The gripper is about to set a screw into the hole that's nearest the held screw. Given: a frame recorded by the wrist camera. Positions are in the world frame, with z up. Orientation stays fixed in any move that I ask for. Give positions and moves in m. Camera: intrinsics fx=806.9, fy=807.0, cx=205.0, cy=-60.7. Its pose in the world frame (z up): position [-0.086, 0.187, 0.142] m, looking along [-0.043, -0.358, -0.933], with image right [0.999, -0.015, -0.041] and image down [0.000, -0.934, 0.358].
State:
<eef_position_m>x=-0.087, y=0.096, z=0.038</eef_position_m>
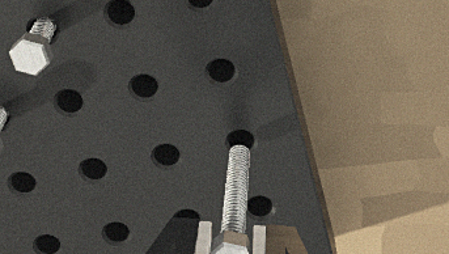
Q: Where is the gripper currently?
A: x=-0.087, y=0.096, z=0.038

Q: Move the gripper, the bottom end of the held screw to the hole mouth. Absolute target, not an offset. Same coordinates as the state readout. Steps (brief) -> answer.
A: Now at x=-0.087, y=0.096, z=0.038
Move by x=0.000, y=0.000, z=-0.003
x: -0.087 + 0.000 = -0.087
y: 0.096 + 0.000 = 0.096
z: 0.038 - 0.003 = 0.035
=> x=-0.087, y=0.096, z=0.035

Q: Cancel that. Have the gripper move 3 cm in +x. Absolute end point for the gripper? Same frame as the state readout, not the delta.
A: x=-0.057, y=0.096, z=0.038
